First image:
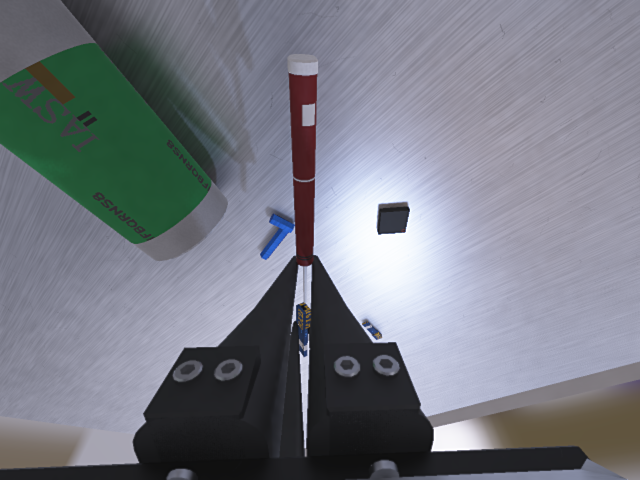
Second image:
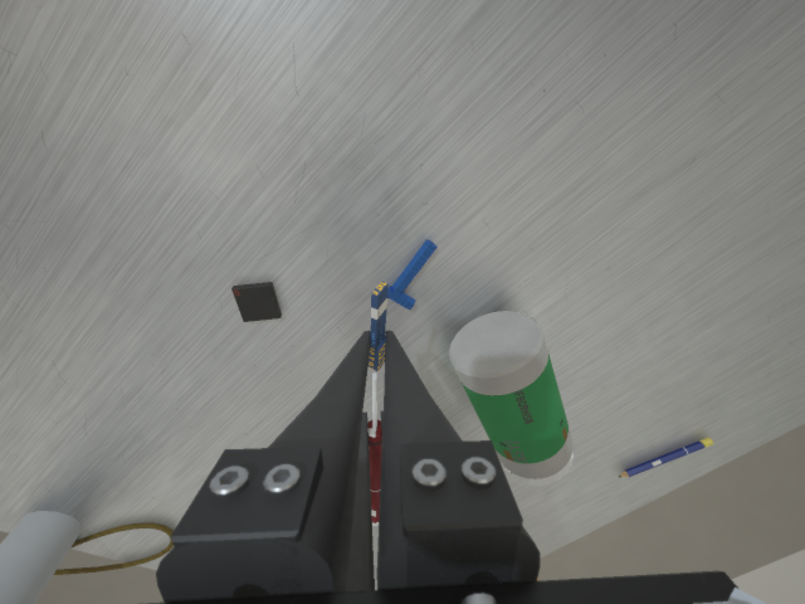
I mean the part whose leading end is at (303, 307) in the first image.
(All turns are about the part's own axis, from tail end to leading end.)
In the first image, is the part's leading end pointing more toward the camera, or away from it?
Toward
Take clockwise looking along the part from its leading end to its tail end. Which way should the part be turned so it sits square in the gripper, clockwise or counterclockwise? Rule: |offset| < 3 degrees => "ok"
Clockwise
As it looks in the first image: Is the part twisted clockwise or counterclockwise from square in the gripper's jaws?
Counterclockwise
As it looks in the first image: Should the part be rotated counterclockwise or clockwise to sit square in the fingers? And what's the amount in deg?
Clockwise, 27 degrees
